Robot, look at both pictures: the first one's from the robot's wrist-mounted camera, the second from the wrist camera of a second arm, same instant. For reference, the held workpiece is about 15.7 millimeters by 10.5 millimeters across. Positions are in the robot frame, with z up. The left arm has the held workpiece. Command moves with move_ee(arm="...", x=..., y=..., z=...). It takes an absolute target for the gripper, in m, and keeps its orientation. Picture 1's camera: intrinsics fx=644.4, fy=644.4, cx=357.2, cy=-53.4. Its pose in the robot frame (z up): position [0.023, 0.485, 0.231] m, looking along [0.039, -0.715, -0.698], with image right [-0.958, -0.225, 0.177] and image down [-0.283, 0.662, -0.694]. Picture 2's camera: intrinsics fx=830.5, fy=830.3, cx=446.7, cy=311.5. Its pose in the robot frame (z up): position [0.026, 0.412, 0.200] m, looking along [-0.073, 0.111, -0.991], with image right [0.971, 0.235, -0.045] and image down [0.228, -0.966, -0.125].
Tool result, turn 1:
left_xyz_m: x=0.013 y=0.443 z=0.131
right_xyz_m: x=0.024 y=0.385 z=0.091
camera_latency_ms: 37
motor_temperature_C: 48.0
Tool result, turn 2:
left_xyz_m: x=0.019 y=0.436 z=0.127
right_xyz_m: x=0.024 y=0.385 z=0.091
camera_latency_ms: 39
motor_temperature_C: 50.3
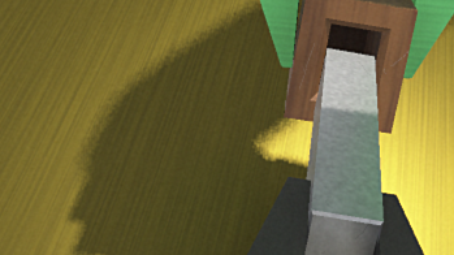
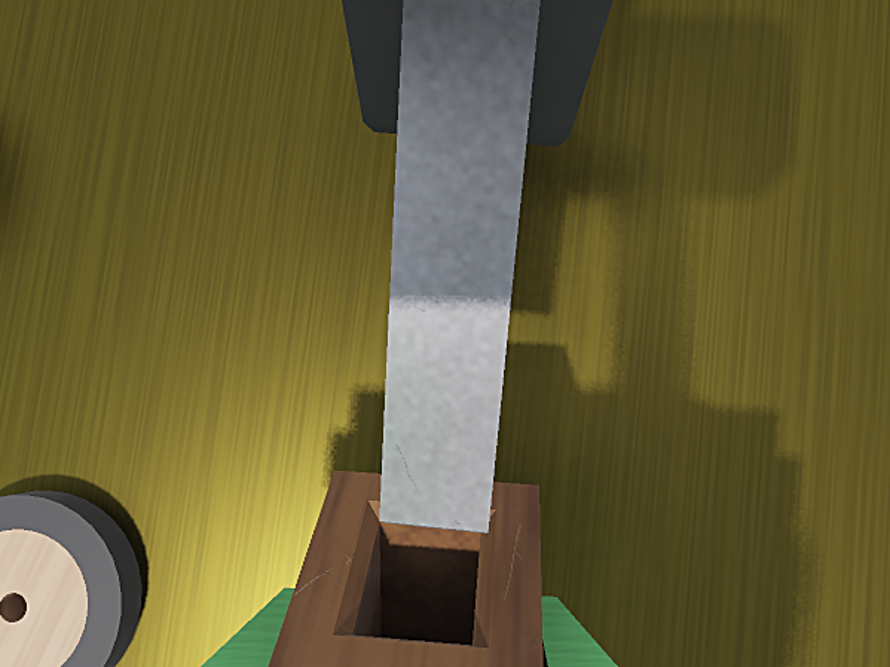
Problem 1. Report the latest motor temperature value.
50.3 C
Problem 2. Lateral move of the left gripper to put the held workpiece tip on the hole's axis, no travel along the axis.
move_ee(arm="left", x=0.017, y=0.436, z=0.127)
